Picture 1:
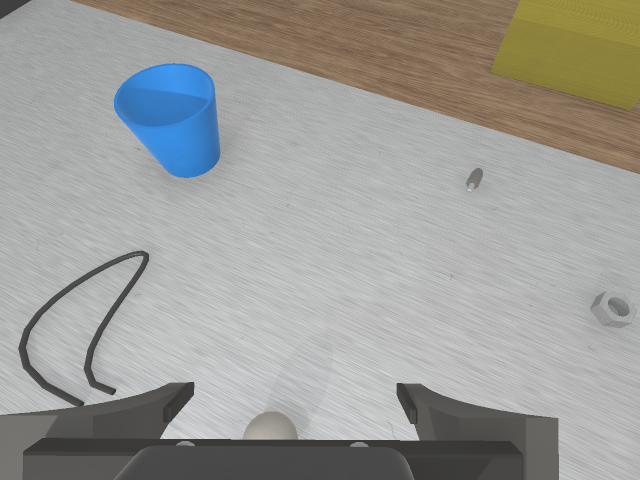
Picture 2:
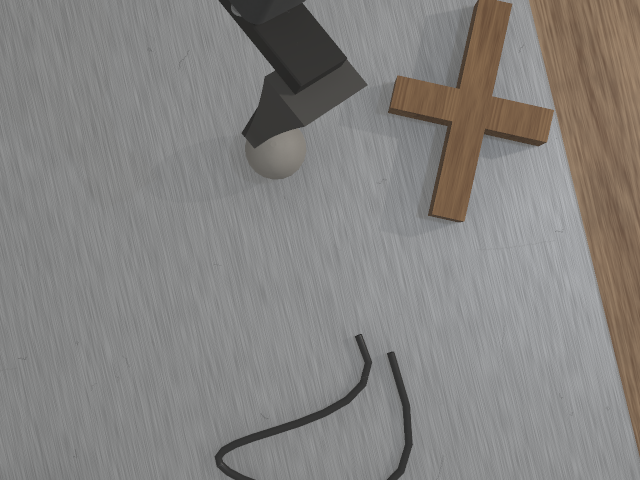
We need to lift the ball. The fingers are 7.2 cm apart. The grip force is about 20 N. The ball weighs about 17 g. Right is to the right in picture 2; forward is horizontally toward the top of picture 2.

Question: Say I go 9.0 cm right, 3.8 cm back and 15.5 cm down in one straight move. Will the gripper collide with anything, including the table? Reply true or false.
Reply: false
